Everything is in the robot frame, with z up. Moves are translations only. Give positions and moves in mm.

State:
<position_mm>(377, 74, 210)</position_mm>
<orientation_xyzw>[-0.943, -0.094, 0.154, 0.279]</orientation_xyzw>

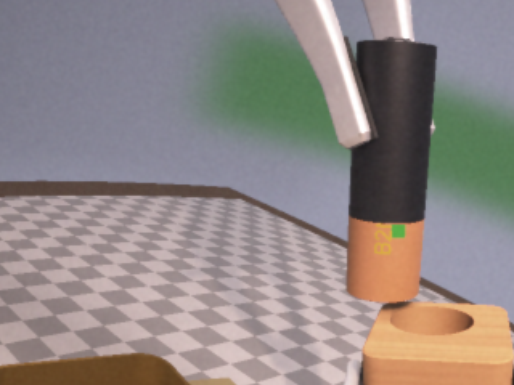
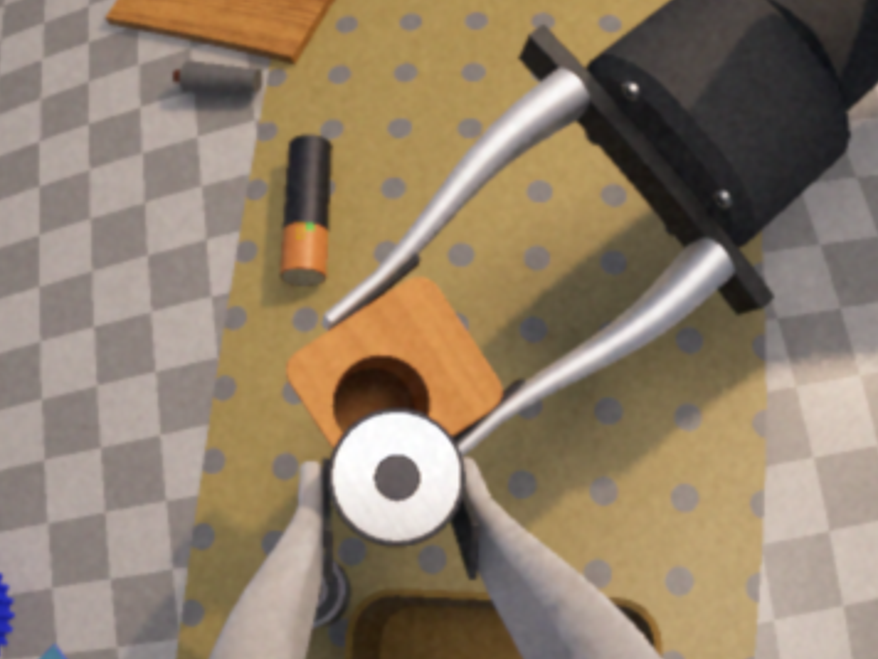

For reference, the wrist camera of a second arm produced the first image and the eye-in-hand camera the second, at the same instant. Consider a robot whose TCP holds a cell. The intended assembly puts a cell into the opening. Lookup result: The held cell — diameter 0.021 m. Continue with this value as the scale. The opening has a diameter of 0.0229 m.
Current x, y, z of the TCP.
(377, 74, 210)
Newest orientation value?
[-0.943, -0.094, 0.154, 0.279]
